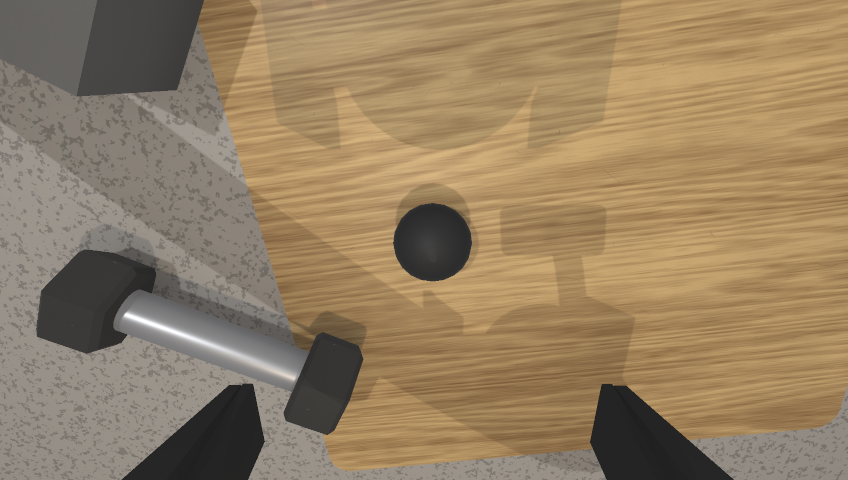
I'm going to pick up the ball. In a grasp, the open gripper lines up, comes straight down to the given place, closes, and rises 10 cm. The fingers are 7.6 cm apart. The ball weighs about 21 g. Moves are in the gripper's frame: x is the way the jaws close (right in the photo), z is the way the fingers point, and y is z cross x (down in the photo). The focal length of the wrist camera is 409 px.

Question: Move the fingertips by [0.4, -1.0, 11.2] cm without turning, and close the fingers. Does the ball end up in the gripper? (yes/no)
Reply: no
